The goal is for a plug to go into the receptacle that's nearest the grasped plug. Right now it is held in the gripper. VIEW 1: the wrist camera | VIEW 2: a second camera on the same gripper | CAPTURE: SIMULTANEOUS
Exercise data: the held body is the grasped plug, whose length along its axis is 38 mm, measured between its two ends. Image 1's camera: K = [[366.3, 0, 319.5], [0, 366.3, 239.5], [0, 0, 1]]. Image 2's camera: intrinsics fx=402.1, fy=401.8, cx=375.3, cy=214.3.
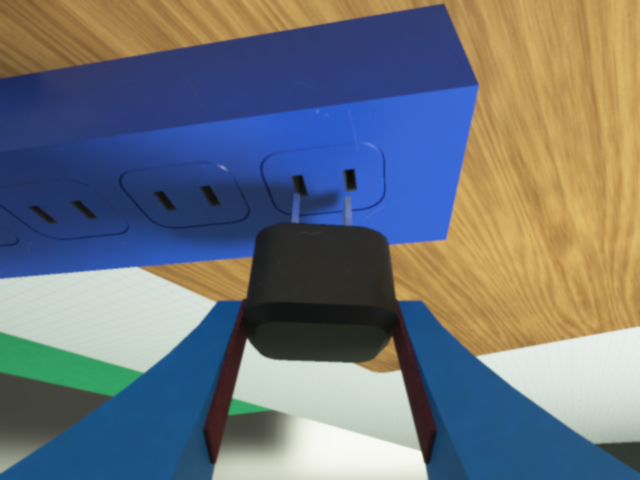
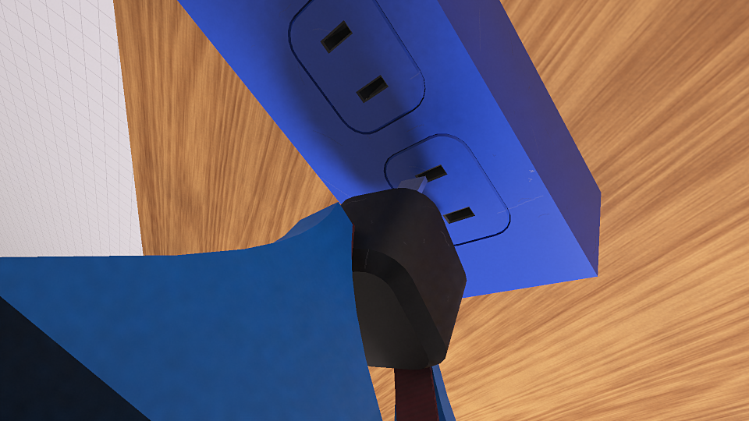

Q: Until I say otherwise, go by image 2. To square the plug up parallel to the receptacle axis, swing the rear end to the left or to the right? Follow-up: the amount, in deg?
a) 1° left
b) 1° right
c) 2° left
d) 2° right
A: c
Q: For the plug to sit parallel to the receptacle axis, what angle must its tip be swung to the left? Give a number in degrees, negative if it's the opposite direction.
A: -2
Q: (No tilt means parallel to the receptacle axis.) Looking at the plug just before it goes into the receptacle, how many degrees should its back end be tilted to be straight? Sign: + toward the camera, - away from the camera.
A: -3°
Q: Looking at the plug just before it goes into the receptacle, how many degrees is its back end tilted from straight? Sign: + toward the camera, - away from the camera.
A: +3°
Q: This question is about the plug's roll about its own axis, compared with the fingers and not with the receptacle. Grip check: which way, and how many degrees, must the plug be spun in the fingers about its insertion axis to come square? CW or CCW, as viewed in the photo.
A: CCW 4°
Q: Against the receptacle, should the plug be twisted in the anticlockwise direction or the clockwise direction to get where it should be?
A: anticlockwise
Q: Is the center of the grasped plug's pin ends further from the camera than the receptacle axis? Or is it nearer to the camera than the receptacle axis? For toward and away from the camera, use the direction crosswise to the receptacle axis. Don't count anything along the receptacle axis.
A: Further
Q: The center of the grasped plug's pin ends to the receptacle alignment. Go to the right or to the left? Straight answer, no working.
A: Right
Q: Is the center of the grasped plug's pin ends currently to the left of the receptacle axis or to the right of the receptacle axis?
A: Left
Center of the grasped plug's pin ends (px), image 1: (321, 202)
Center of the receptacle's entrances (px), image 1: (324, 183)
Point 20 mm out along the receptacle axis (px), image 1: (325, 250)
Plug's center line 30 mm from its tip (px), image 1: (320, 307)
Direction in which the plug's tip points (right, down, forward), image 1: [0.01, -0.78, 0.63]
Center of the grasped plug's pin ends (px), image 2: (424, 202)
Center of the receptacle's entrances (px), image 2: (444, 195)
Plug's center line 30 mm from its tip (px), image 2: (380, 291)
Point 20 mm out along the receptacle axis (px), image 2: (416, 250)
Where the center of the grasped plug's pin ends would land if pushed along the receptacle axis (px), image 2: (427, 196)
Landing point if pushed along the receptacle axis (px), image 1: (321, 195)
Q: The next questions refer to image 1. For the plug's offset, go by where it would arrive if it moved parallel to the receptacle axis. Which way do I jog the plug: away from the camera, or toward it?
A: toward
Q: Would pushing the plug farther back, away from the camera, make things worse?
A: Yes
